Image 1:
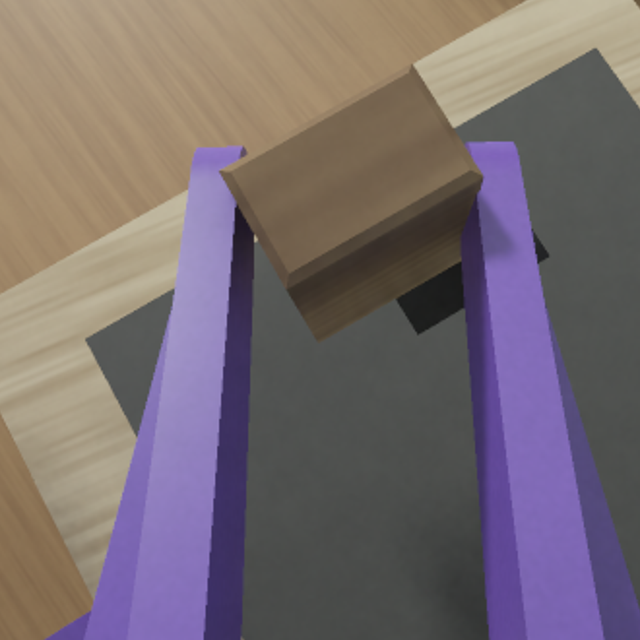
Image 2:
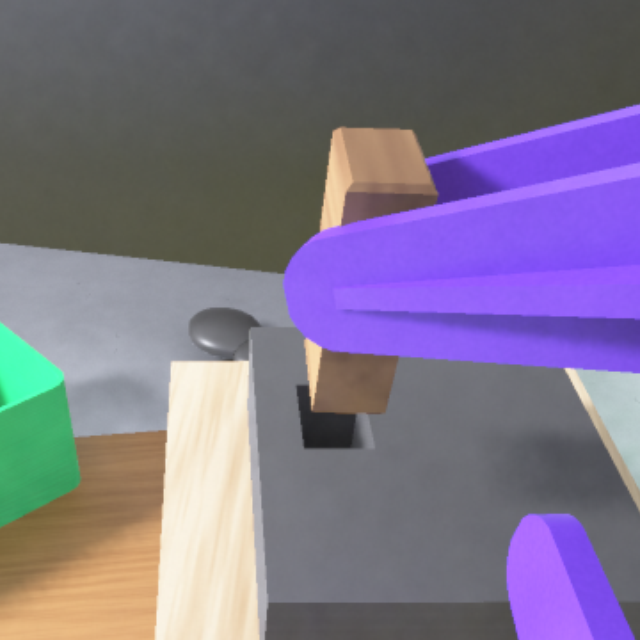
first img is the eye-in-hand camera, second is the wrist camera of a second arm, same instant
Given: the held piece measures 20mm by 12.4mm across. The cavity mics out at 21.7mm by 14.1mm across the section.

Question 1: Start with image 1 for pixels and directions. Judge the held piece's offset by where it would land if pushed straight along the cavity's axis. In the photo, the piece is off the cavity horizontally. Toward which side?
The left side

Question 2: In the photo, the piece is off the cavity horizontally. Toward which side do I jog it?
The right side

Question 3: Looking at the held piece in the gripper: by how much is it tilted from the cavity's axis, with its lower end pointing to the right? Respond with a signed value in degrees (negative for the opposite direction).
0.8

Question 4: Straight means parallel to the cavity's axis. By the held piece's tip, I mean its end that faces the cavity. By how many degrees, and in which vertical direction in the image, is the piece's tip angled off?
2.2° up

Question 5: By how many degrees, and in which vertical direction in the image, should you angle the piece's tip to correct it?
2.2° down

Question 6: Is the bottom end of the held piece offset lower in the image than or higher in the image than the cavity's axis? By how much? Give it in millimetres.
5 mm lower

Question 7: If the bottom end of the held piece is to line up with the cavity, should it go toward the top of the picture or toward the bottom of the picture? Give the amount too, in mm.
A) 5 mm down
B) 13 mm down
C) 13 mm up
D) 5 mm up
D

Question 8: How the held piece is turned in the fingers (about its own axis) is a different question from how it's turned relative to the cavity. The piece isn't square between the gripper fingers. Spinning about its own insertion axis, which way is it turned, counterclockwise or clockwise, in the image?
counterclockwise

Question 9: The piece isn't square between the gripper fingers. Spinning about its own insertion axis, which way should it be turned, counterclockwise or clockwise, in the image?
clockwise
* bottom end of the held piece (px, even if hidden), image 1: [364, 260]
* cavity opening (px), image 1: [457, 253]
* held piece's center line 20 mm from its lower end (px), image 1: [358, 220]
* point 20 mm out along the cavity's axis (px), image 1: [468, 212]
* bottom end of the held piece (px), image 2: [342, 381]
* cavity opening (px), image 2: [333, 415]
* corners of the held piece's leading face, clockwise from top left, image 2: [309, 350], [366, 352], [378, 414], [316, 412]
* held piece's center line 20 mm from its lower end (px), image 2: [361, 275]
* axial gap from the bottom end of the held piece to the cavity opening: 18 mm
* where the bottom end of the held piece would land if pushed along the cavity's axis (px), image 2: [331, 457]
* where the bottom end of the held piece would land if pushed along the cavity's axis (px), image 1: [367, 290]

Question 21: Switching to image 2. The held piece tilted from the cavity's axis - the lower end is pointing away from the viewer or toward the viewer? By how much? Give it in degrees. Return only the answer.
1.5 degrees away

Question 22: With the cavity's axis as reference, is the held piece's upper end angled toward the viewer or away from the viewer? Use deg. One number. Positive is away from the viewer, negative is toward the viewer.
-1.5
